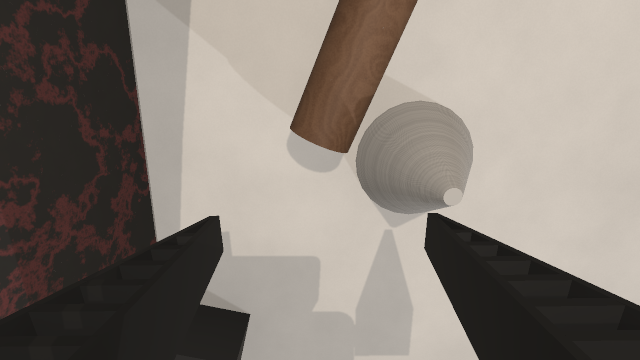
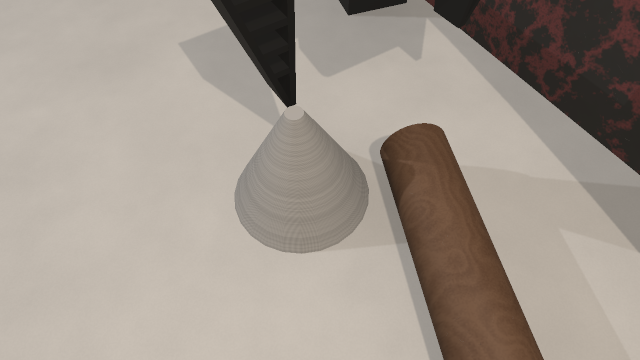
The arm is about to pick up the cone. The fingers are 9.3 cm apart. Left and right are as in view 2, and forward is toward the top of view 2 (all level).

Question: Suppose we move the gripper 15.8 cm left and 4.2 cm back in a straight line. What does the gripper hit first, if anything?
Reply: Nothing
